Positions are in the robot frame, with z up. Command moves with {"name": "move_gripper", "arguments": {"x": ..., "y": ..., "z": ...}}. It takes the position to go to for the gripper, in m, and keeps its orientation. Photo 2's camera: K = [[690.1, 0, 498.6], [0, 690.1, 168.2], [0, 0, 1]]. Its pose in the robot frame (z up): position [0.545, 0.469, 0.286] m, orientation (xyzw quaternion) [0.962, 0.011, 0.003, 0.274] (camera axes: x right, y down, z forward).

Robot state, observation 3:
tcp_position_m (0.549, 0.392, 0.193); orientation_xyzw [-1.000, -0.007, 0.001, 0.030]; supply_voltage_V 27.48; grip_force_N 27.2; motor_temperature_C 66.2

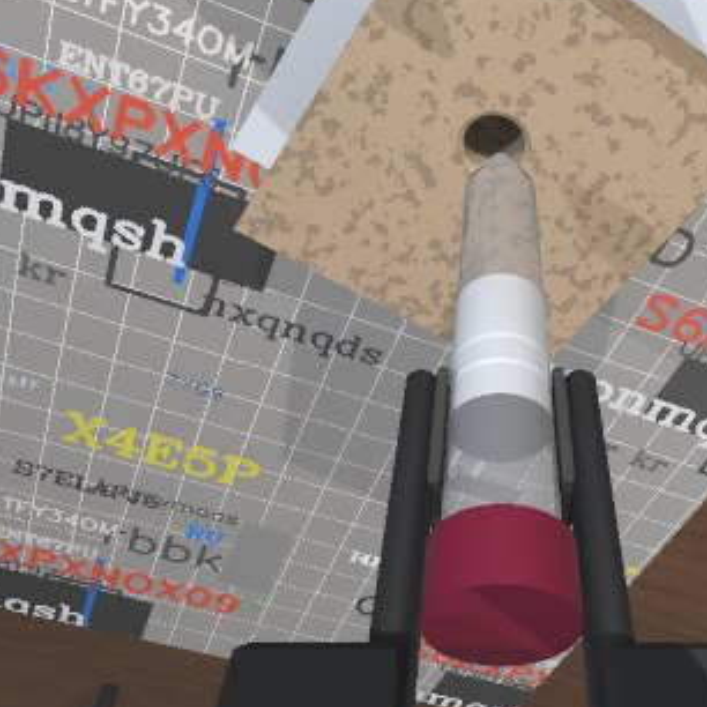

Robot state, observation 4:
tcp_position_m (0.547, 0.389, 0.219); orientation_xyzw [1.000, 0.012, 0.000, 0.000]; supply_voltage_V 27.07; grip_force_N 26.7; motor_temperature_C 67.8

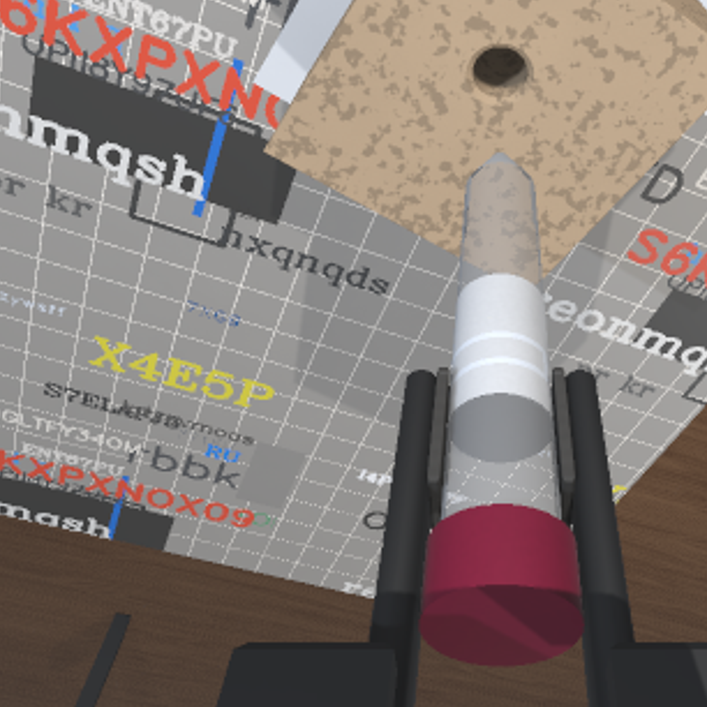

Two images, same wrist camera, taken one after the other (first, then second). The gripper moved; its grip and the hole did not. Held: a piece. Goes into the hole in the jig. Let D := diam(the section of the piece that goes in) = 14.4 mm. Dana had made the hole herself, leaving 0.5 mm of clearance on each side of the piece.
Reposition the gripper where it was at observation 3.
{"name": "move_gripper", "arguments": {"x": 0.549, "y": 0.392, "z": 0.193}}
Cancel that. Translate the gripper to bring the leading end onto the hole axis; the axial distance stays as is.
{"name": "move_gripper", "arguments": {"x": 0.547, "y": 0.389, "z": 0.219}}
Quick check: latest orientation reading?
[1.000, 0.012, 0.000, 0.000]
